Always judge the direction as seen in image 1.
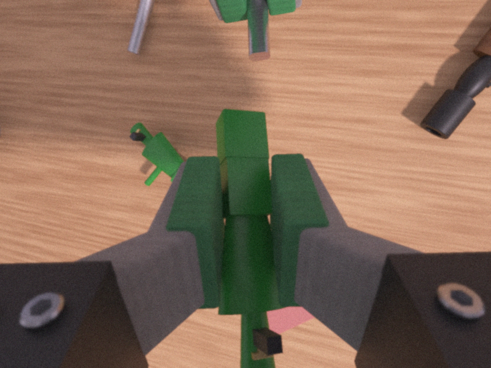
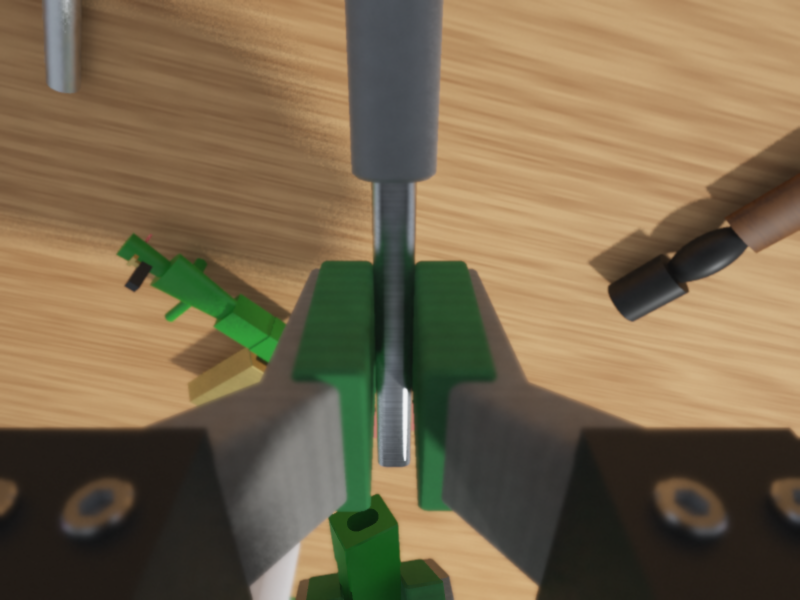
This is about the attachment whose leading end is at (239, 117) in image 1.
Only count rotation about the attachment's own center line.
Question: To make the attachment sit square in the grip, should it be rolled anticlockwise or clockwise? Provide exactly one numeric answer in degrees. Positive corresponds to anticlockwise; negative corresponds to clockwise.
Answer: 18.4
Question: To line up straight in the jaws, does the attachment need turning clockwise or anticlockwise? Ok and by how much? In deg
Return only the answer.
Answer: 18.4° anticlockwise
